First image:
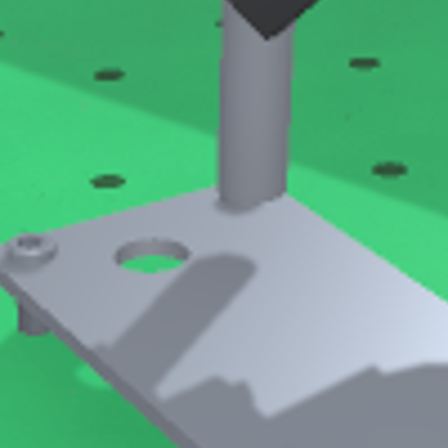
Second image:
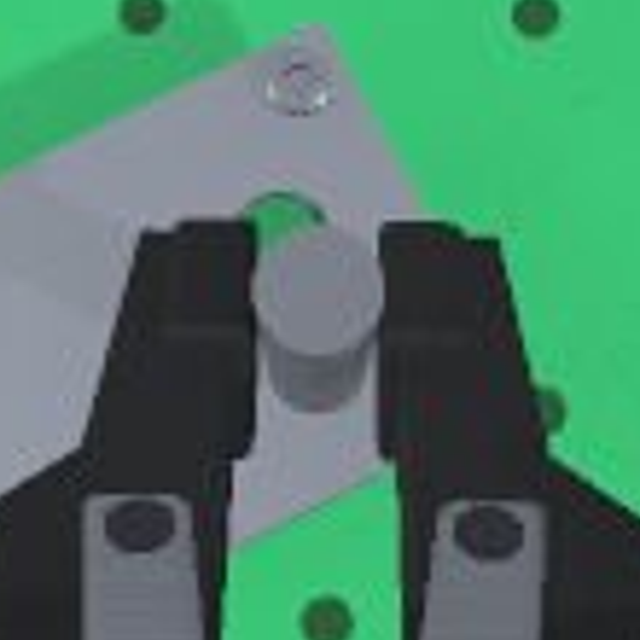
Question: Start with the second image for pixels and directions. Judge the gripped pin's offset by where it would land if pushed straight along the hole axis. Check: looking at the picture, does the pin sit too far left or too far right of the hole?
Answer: Too far right
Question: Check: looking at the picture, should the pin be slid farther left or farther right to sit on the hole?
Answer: Farther left
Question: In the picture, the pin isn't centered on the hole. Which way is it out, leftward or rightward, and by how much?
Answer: Rightward, 3.9 mm
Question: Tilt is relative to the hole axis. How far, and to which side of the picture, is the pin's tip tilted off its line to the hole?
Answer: 2° to the left
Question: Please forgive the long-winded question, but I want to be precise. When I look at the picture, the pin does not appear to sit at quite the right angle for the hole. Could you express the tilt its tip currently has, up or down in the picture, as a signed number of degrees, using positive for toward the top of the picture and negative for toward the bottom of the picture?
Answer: +3°
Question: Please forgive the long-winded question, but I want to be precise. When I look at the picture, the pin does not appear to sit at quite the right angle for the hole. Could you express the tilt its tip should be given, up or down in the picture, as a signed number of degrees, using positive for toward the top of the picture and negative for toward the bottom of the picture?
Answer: -3°
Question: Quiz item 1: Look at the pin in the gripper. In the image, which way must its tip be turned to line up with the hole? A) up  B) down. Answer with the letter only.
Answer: B
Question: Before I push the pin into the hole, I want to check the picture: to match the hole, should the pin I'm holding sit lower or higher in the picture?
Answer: higher
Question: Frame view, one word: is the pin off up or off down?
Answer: down
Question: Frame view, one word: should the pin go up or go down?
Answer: up
